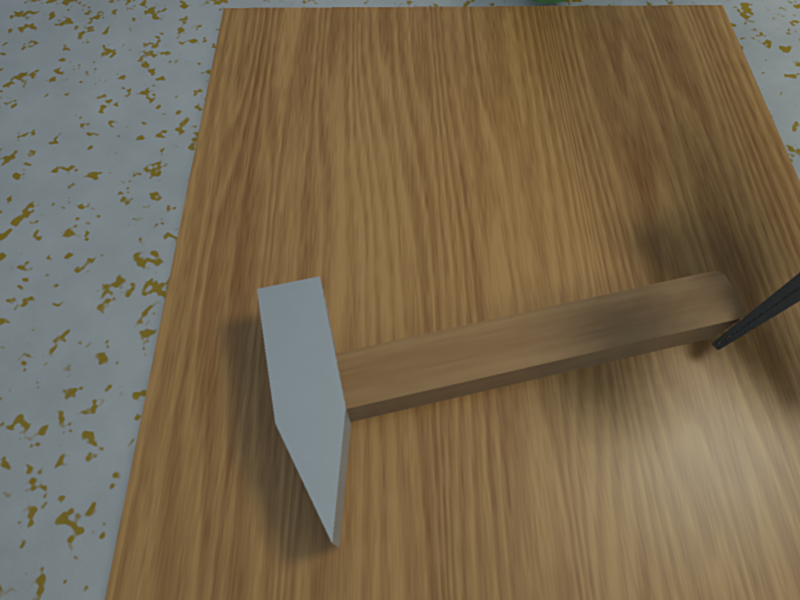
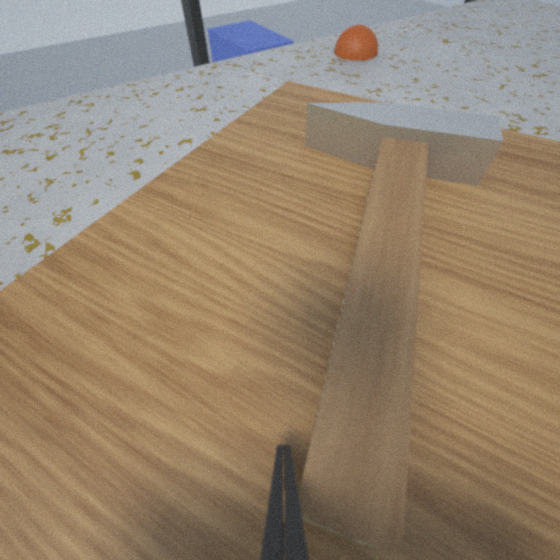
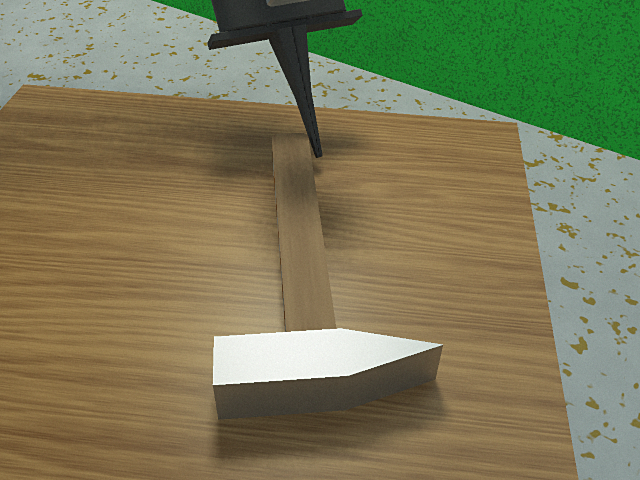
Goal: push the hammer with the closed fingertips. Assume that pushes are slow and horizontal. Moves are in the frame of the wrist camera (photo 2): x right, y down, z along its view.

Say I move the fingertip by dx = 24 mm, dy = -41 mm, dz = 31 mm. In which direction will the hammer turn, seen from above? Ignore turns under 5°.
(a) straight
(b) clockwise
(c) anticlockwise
a
